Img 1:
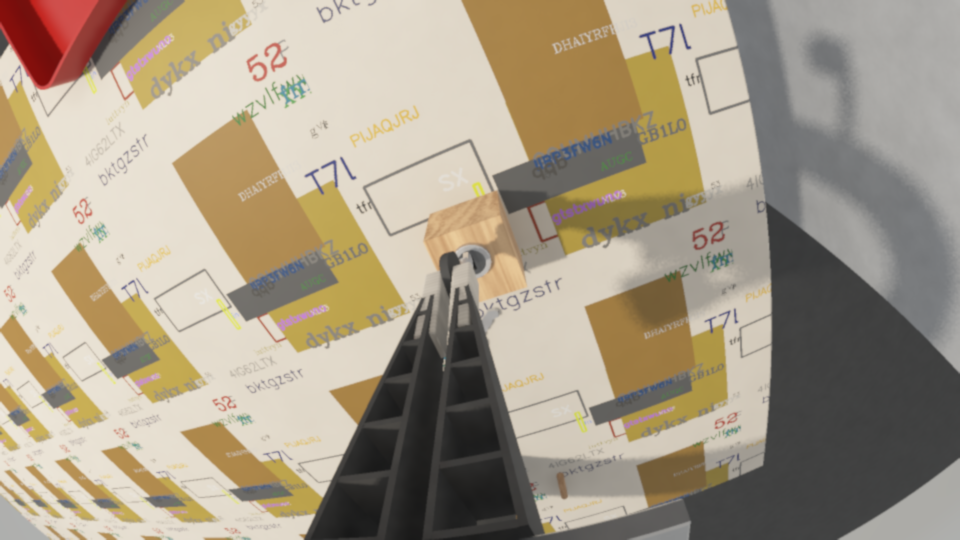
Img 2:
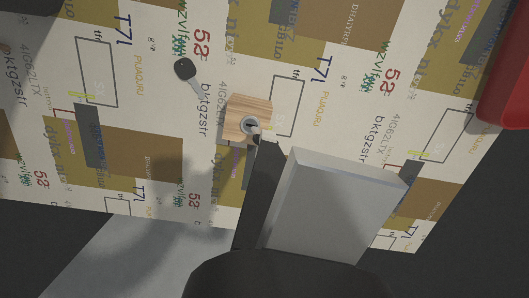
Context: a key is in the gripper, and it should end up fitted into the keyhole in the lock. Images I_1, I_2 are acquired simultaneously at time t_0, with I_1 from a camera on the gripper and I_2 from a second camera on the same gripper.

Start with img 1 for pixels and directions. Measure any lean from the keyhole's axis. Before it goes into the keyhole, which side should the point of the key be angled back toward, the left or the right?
It should be angled back toward the left.
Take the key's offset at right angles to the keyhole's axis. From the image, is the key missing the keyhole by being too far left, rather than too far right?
Yes
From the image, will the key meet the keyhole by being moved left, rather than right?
No
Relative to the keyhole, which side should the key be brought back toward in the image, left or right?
Right
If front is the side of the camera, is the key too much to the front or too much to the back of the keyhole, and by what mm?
Too much to the front, 4.2 mm.
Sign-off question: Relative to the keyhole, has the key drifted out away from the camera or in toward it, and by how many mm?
In toward the camera, 4.2 mm
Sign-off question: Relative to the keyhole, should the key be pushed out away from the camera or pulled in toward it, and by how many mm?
Out away from the camera, 4.2 mm
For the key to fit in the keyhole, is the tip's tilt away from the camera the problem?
Yes
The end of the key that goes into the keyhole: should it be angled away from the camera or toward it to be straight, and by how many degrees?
Toward the camera, 14.8°
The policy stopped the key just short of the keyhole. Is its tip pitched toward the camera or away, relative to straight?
Its tip is pitched away from the camera.
